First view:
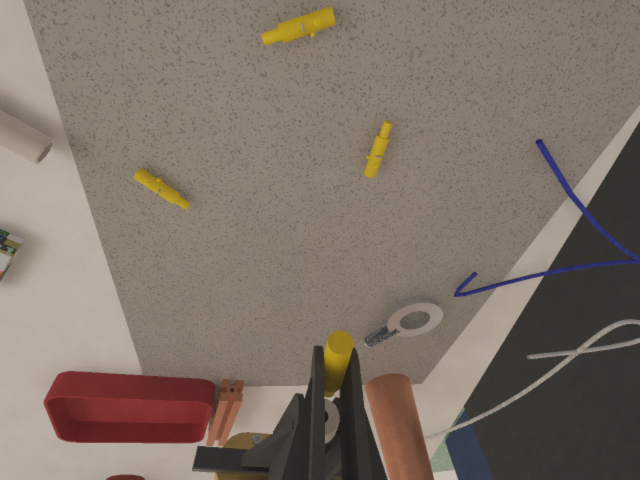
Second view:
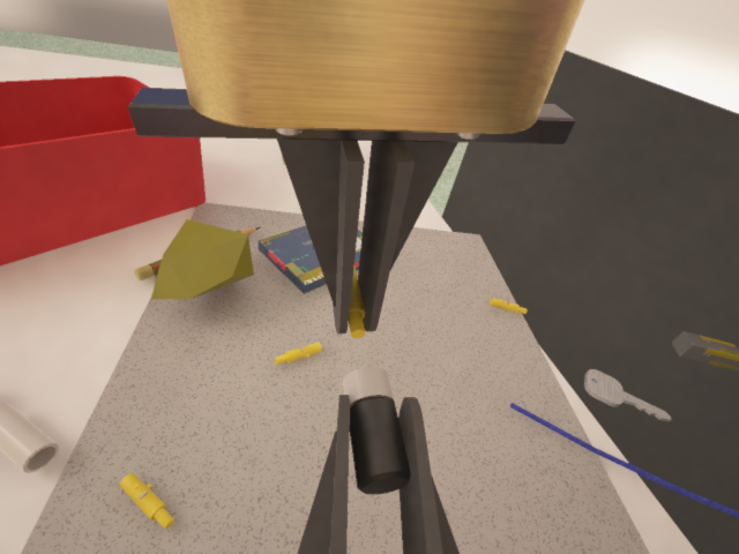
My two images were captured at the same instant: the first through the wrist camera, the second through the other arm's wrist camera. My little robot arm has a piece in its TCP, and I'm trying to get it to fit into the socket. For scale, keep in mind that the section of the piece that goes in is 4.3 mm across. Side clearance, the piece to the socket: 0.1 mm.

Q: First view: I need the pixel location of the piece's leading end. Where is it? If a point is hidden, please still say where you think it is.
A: [328, 390]

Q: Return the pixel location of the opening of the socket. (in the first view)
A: [321, 416]

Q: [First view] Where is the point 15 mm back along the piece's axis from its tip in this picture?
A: [333, 368]

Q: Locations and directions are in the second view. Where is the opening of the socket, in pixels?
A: [365, 377]

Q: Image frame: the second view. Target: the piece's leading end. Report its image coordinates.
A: [358, 334]

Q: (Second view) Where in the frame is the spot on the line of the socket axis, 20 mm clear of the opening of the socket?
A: [354, 318]

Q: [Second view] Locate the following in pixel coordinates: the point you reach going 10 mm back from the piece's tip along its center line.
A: [353, 308]

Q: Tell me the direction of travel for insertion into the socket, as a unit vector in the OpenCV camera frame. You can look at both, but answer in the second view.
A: [0.17, 0.70, -0.69]

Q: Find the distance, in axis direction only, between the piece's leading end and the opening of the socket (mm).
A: 15.8

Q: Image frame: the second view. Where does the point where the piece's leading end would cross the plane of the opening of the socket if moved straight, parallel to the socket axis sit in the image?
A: [366, 381]

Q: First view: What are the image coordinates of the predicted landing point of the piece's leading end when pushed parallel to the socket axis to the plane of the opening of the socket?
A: [323, 409]

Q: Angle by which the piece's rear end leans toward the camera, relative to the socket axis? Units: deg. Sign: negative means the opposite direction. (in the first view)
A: 0

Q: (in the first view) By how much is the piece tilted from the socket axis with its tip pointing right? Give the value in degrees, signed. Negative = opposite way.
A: 0

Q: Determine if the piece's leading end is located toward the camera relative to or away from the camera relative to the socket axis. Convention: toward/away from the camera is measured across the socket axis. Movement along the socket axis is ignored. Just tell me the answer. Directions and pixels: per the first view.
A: Away
